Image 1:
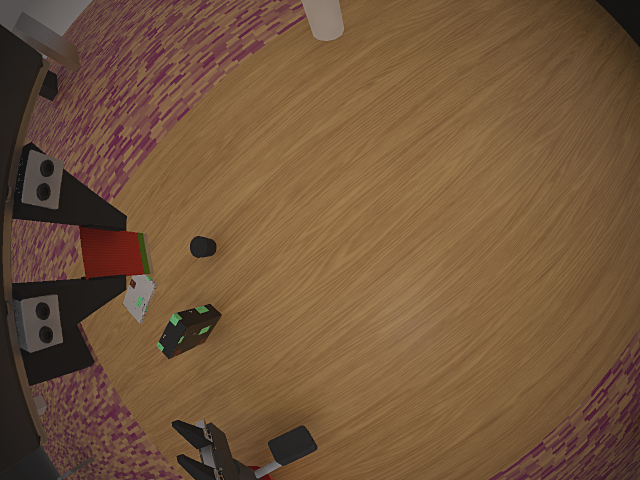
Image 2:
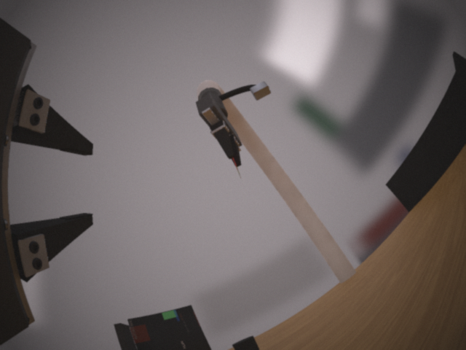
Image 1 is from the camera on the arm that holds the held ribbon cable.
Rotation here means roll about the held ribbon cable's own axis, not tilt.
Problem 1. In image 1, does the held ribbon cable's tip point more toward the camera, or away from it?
away
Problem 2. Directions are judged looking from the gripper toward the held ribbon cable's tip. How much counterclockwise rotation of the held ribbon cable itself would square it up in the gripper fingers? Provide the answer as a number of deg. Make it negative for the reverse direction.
-14
